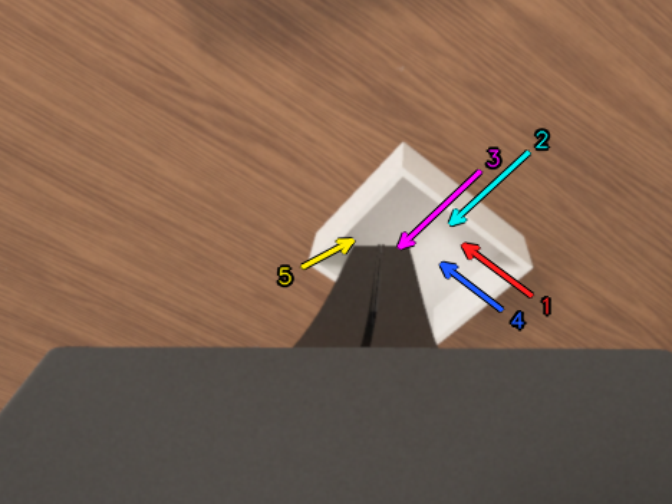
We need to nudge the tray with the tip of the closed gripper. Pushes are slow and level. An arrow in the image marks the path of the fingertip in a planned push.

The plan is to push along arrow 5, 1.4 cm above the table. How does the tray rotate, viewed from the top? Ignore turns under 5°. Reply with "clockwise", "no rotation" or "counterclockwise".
clockwise
